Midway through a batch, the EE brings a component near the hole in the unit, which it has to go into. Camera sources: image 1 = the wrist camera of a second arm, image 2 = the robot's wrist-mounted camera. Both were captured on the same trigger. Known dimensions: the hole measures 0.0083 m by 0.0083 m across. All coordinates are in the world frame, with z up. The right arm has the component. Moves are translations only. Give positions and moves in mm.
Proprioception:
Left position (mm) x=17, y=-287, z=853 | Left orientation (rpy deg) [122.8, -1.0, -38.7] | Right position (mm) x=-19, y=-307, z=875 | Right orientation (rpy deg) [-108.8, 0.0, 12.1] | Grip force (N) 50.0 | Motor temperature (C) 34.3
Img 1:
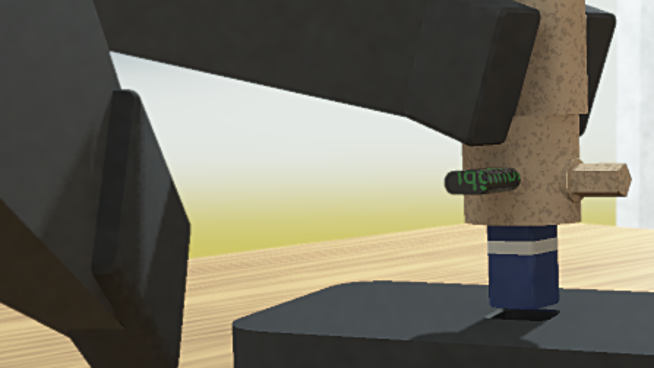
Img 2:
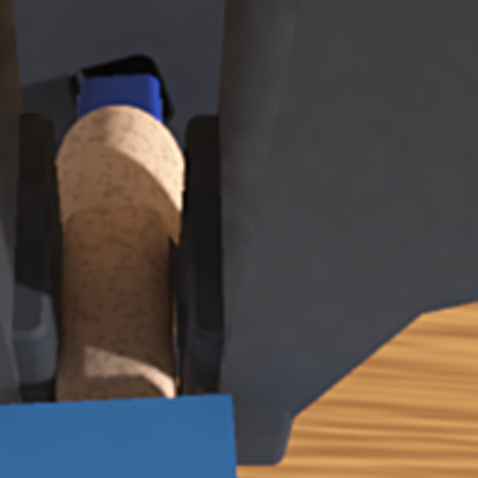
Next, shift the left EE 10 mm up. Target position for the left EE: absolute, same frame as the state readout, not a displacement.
x=17, y=-287, z=863
